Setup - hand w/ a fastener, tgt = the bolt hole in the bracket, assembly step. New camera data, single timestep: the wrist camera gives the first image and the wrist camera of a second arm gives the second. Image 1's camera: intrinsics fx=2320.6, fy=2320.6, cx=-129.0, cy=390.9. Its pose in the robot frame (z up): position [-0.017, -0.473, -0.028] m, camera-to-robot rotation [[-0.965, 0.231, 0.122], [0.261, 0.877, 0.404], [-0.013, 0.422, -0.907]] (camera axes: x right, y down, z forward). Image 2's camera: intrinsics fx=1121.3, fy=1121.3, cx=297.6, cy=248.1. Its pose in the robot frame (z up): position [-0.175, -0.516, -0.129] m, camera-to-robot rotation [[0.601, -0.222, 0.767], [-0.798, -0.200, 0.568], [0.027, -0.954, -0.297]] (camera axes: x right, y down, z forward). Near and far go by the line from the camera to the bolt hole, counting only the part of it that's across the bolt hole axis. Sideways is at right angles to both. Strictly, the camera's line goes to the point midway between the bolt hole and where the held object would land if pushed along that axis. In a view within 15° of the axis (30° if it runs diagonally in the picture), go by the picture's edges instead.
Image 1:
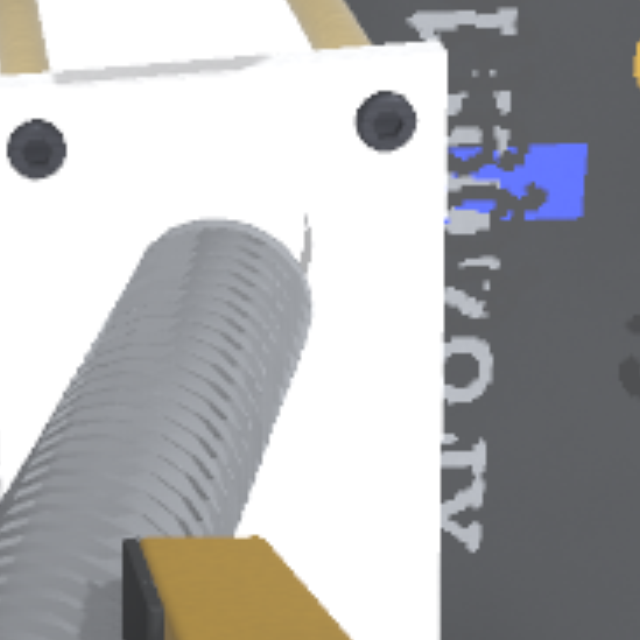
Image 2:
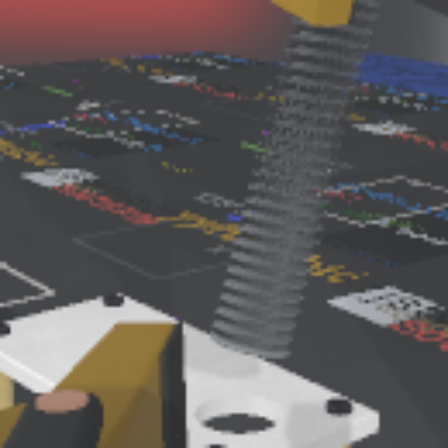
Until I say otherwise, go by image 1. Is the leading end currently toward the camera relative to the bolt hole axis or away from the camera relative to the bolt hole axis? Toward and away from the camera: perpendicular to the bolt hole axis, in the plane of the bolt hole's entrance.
toward
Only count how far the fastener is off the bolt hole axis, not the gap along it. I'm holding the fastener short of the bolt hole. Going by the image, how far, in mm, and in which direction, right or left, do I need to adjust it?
1 mm, right
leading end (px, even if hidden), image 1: x=222, y=301
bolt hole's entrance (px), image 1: x=218, y=251
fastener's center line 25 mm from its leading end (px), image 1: x=162, y=427
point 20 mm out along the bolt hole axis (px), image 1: x=247, y=340
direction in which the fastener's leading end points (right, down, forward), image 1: [0.31, -0.41, 0.86]
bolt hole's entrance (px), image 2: x=239, y=413
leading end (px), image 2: x=248, y=347
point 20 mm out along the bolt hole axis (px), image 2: x=240, y=315
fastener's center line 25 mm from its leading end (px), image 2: x=281, y=218
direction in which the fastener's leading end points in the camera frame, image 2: [-0.25, 0.96, 0.10]
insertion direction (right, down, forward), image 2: [-0.03, 0.95, 0.30]
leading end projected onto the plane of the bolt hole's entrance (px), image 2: x=247, y=413
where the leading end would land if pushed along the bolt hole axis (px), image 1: x=203, y=242
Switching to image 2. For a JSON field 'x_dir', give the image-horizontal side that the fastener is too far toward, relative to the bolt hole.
right
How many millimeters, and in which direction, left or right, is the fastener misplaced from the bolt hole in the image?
2 mm, right
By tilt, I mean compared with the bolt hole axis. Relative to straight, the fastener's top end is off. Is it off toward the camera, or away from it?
away
